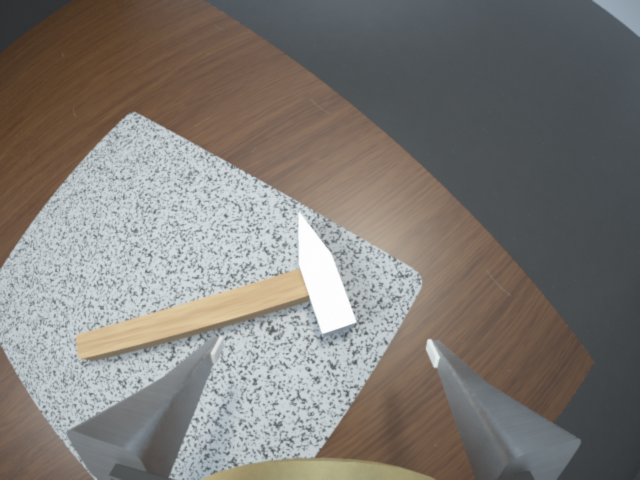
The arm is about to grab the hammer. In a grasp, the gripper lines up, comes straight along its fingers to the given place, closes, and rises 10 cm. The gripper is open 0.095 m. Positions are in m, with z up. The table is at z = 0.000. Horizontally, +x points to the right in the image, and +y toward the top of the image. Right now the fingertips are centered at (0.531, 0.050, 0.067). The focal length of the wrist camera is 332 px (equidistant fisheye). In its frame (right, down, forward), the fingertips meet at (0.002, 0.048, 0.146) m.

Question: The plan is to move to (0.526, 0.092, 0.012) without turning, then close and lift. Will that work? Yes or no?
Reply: No
